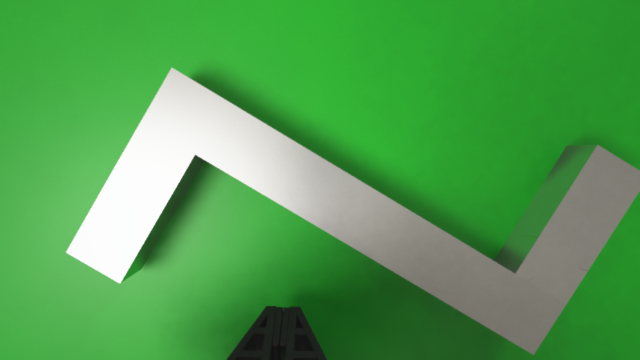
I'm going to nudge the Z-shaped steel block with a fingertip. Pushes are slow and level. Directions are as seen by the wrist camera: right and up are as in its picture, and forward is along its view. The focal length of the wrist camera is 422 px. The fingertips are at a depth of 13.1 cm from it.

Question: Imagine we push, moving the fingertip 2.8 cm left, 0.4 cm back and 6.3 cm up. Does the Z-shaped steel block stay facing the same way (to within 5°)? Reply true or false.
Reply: false

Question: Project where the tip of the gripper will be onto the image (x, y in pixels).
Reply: [189, 112]

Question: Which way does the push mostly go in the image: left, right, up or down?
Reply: up

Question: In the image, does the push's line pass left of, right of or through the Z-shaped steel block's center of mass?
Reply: Left of it
